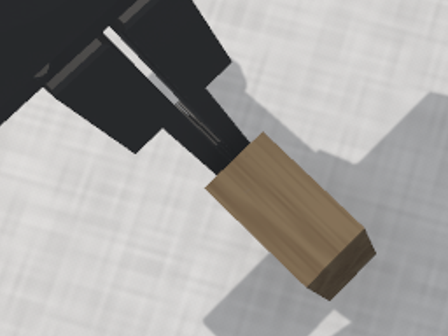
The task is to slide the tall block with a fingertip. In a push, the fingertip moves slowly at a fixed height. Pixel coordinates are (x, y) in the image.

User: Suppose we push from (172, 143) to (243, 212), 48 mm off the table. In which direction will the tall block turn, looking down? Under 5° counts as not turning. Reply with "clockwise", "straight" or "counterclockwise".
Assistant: counterclockwise
